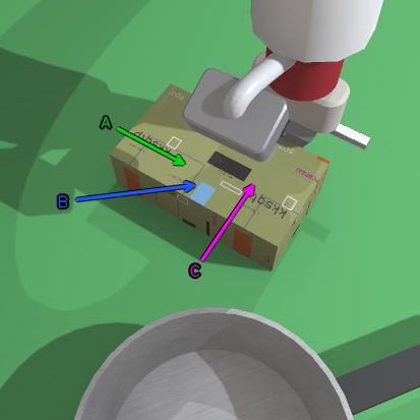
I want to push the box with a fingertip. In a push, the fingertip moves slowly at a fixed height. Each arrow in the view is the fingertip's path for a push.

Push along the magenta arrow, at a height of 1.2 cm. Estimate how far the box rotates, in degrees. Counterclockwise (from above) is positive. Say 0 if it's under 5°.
19
